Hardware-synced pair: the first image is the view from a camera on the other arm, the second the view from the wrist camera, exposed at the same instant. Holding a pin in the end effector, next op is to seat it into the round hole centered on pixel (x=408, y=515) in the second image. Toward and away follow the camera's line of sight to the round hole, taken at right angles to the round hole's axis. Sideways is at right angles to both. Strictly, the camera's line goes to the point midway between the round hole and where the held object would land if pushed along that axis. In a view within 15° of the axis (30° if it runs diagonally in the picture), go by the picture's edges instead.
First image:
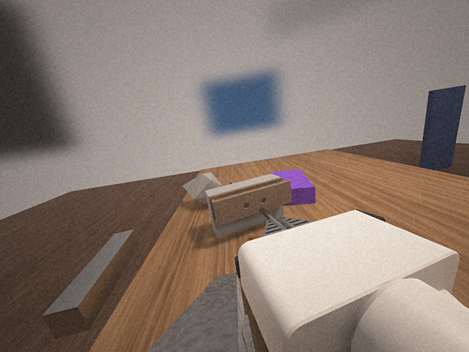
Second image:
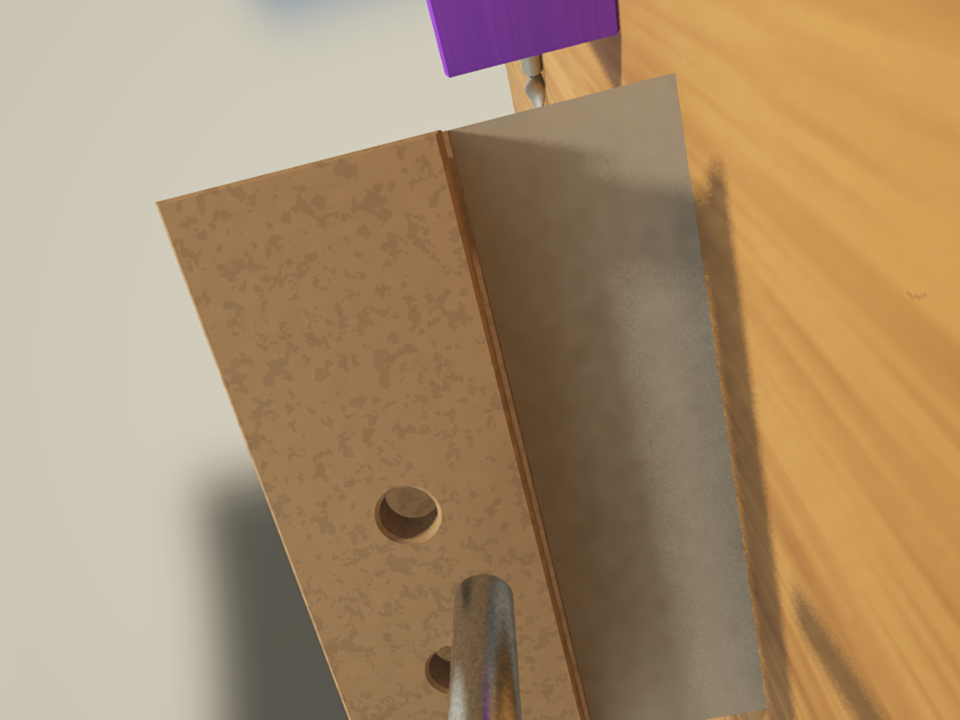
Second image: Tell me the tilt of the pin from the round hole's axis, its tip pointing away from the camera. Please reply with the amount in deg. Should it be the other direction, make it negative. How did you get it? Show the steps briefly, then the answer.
If it were straight, the pin would be seen about 37° from end-on
It's seen about 39° from end-on
Its rear end leans 39 - 37 = 2° away from the camera, so its tip points towards the camera
Answer: -2

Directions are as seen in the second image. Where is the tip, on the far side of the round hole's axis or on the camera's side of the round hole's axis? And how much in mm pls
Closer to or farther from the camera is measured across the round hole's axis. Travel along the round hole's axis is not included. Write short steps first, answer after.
The second image: tip at (483, 598), round hole at (408, 515)
The first image: tip at (261, 210), round hole at (263, 200)
Let g be the gap along the axis, d the offset away from the second image's camera, and s the offset to the right in the second image
s ≈ 9.5 mm
In the second image it looks 7.4 mm out along the axis: 0.52 g + 0.85 d - 0.09 s = 7.4
In the first image it looks 4.5 mm out along the axis: 0.58 g - 0.73 d + 0.37 s = 4.5
Solving: g = 7.9 mm, d = 4.9 mm
Answer: 4.9 mm to the far side

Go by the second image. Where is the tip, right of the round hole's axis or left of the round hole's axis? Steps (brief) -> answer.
Tip at (483, 598), round hole at (408, 515)
Gap along the axis ≈ 7.9 mm
Pushed straight in, it lands at (483, 557)
Its miss has a component of 79.3 px right
Scale that way ≈ 8.33 px/mm
Offset = 79.3 / 8.33 = 9.5 mm
Answer: right
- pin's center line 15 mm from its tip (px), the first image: (267, 215)
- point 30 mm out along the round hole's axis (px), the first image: (277, 209)
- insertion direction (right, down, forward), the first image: [-0.33, -0.20, 0.92]
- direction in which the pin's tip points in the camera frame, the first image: [-0.29, -0.21, 0.93]
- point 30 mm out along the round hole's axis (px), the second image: (368, 714)
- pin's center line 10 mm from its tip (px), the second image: (484, 667)
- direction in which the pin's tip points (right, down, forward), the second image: [0.00, -0.35, 0.94]
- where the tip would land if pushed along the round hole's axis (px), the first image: (258, 207)

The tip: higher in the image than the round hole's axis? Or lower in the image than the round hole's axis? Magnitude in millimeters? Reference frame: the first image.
10.7 mm lower

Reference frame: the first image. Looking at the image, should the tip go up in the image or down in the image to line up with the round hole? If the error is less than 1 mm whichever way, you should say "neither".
up
